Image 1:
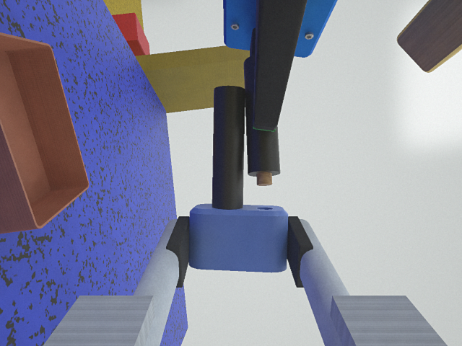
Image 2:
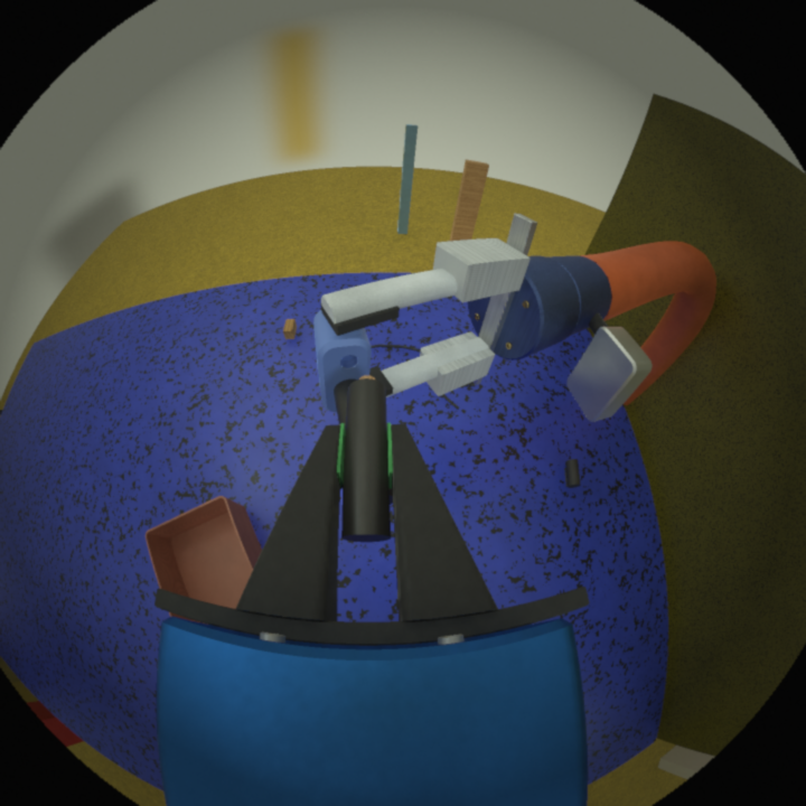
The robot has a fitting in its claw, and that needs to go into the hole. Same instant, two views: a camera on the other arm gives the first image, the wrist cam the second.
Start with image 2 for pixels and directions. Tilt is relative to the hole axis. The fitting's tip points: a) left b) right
b

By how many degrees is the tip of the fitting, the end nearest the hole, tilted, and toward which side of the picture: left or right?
12.9° to the right

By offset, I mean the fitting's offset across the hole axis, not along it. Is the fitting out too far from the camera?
Yes

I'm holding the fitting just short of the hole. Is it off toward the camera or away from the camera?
It's off away from the camera.
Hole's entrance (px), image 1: (264, 208)
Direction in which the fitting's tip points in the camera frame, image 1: [0.03, 0.98, -0.18]
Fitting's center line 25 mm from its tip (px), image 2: (366, 434)
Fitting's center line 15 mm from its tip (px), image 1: (263, 153)
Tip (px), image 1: (264, 184)
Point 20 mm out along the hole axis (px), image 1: (265, 167)

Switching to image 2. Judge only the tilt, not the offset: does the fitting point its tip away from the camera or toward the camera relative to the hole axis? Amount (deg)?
1.0 deg toward
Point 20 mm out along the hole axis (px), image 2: (357, 397)
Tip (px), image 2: (367, 380)
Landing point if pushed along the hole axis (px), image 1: (264, 210)

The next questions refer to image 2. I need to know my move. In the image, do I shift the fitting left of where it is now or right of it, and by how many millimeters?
Left of it, 5.3 mm
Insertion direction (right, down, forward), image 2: [-0.26, -0.77, 0.58]
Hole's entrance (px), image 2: (349, 362)
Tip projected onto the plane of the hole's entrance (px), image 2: (361, 361)
